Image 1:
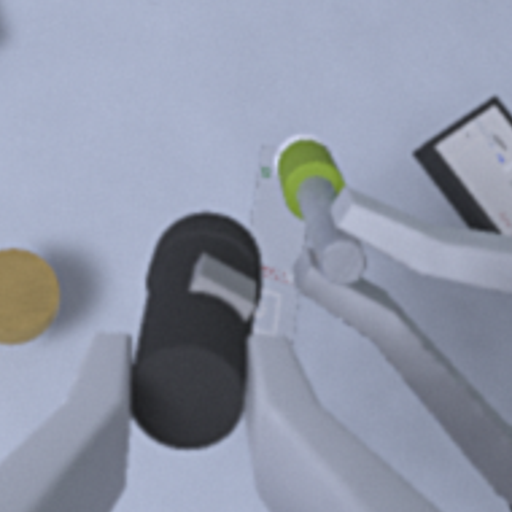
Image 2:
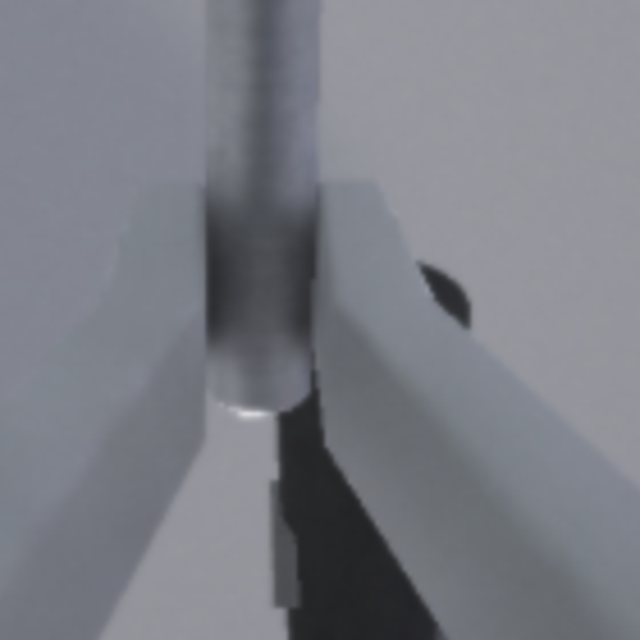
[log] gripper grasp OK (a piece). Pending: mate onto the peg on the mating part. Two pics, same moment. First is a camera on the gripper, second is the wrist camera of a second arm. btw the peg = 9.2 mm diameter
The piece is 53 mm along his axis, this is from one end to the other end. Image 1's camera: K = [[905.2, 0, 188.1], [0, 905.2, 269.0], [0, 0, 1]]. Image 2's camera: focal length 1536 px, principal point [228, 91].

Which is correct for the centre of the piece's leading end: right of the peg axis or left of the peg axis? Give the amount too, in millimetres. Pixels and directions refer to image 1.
Left, 25.5 mm
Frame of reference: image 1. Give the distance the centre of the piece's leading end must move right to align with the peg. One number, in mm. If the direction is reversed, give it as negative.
25.5
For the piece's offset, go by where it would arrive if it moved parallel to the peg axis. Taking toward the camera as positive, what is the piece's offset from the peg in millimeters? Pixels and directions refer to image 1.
6.6 mm
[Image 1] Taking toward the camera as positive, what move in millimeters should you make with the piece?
-6.6 mm
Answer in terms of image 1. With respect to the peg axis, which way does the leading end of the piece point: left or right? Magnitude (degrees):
Right, 2.8°
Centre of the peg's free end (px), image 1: [343, 264]
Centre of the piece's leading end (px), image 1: [207, 263]
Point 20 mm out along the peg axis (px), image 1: [358, 304]
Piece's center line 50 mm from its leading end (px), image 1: [187, 388]
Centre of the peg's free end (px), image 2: [258, 390]
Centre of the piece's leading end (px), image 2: [367, 300]
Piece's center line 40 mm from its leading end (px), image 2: [361, 610]
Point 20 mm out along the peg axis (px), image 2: [256, 581]
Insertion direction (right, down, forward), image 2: [0.00, -0.94, -0.34]
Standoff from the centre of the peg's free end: 3.4 mm
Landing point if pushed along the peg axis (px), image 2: [369, 270]
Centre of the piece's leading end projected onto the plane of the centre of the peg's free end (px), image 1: [207, 257]
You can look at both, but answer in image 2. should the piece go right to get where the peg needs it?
no
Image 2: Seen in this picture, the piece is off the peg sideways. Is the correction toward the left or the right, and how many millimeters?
Toward the left, 10.1 mm
